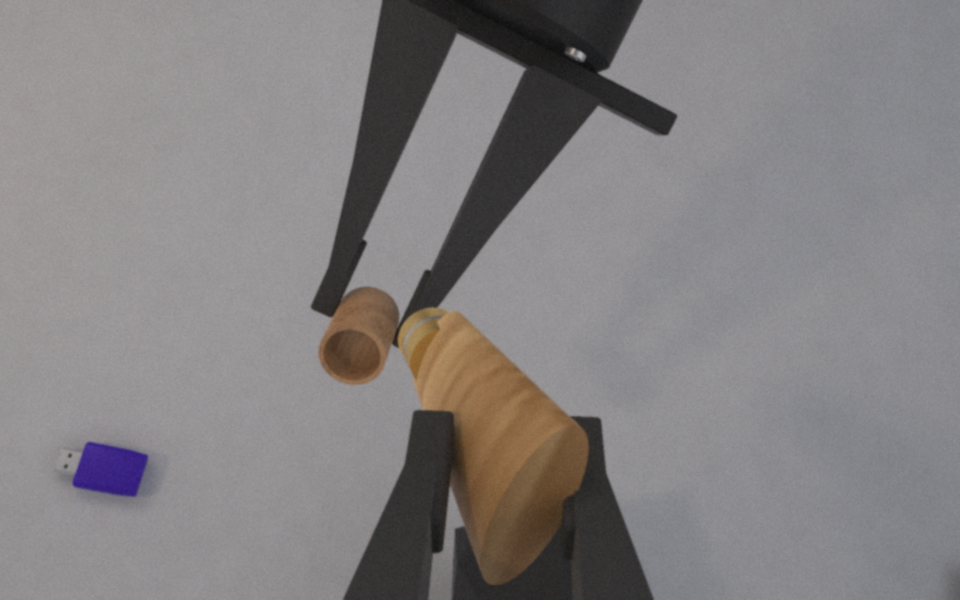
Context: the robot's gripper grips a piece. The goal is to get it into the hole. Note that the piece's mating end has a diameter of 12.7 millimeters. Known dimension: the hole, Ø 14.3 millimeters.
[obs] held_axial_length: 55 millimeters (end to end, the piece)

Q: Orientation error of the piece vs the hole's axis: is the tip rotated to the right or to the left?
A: Left
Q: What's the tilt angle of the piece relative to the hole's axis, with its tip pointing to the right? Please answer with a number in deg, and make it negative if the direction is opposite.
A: -20.6
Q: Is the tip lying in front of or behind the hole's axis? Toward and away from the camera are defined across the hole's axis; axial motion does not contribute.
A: In front
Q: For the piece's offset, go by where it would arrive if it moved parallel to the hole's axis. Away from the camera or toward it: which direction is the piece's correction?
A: Away from the camera.
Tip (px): (428, 335)
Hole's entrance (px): (352, 355)
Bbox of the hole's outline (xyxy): [323, 329, 380, 380]
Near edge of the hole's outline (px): (359, 331)
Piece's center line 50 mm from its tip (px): (520, 486)
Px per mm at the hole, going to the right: 4.1
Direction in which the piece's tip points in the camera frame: [-0.32, -0.40, 0.86]
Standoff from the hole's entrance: 31.3 mm
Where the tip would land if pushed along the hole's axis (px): (443, 275)
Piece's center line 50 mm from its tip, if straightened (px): (389, 495)
